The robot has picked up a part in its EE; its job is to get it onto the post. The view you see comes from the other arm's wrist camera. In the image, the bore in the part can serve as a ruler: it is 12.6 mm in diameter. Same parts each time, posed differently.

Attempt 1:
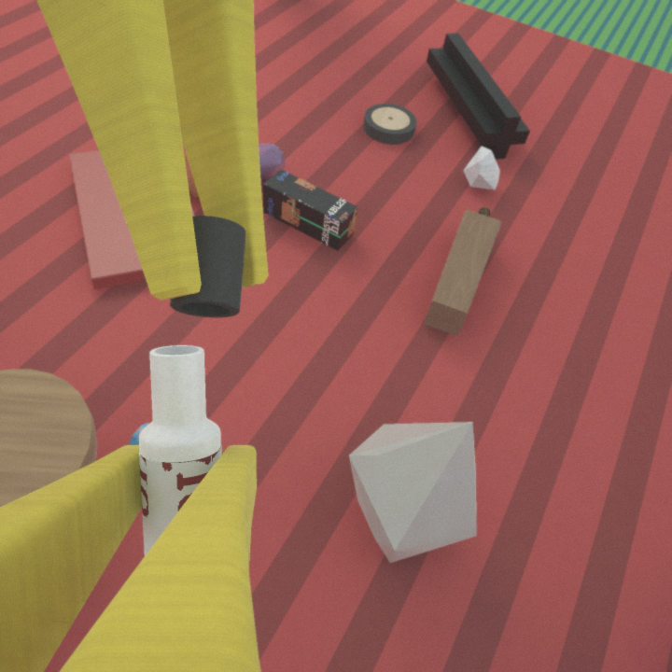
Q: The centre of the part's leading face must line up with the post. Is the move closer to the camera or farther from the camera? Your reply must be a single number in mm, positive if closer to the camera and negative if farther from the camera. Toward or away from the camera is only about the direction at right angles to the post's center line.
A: +28.4
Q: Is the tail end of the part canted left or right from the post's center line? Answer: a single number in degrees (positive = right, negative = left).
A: +7
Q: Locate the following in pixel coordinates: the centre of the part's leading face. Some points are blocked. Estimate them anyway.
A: (205, 309)
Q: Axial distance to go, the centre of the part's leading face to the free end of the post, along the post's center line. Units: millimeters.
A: 4.6 mm

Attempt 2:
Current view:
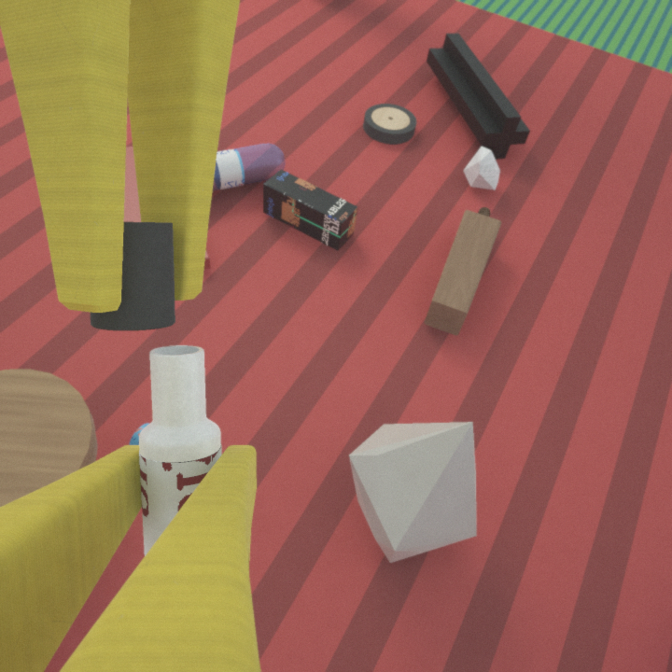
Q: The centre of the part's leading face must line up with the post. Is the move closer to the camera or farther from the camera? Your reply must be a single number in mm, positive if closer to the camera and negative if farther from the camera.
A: +8.8
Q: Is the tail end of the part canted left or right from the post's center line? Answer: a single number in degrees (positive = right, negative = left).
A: +1
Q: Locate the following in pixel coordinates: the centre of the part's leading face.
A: (133, 324)
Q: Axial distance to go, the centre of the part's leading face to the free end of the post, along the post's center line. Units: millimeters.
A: 4.5 mm

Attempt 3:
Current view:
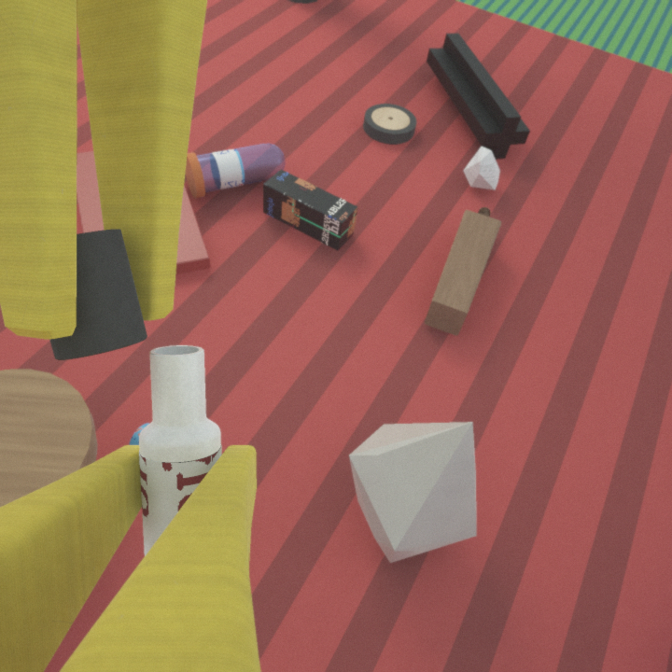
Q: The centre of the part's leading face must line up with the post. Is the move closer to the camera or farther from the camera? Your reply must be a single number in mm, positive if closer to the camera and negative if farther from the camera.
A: -3.2
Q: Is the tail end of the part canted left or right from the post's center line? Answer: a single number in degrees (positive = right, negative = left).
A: -11
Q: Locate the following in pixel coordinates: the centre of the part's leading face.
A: (102, 348)
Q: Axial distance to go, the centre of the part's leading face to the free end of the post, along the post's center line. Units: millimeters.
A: 1.8 mm

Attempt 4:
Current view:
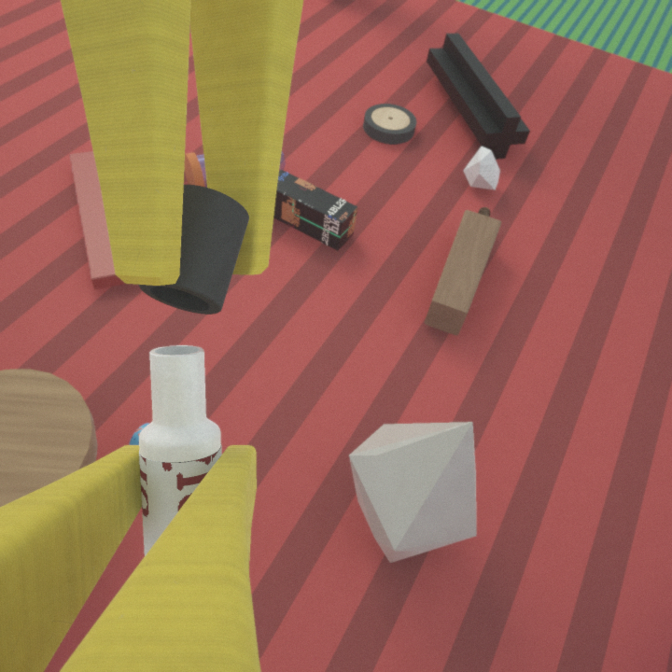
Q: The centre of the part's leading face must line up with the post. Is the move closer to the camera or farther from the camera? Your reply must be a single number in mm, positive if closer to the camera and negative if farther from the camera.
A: +1.1
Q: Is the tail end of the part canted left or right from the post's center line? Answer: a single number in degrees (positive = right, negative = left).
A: +19
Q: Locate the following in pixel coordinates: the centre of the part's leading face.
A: (180, 298)
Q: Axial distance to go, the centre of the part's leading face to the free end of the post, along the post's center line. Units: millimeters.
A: 10.6 mm

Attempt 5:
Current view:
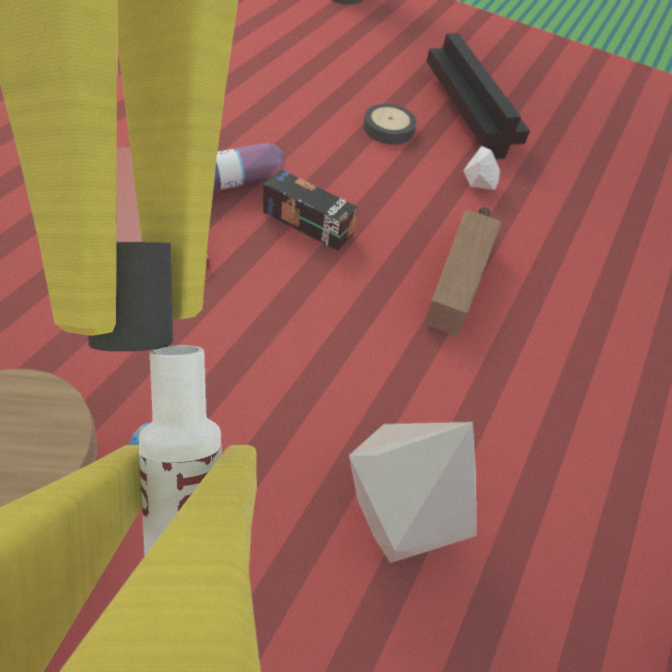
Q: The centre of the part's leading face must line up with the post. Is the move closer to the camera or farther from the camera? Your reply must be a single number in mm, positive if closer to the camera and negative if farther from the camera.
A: +7.7
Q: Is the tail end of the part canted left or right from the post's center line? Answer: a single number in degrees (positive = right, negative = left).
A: +1
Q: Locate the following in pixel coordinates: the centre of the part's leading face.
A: (131, 344)
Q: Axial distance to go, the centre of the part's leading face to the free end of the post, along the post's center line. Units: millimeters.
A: 0.3 mm
